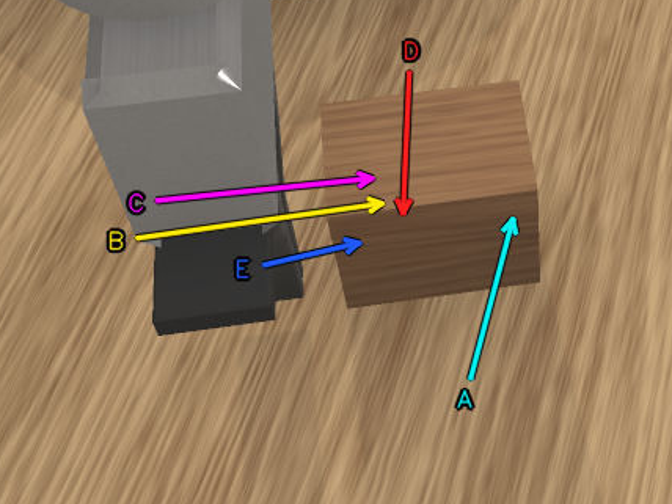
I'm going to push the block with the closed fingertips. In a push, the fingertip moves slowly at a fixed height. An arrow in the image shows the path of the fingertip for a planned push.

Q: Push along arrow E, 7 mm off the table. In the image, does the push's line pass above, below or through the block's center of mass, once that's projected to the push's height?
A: Through it

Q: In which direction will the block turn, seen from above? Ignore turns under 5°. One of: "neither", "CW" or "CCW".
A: neither
